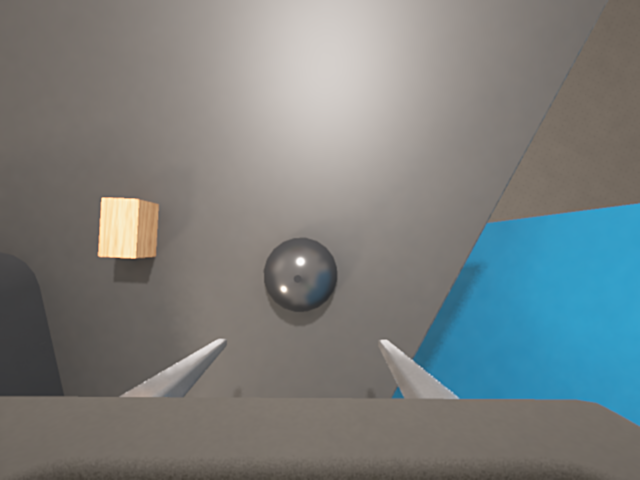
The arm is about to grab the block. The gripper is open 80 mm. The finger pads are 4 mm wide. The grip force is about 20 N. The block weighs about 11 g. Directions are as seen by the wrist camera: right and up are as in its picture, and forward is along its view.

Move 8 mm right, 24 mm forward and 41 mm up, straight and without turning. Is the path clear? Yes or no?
Yes
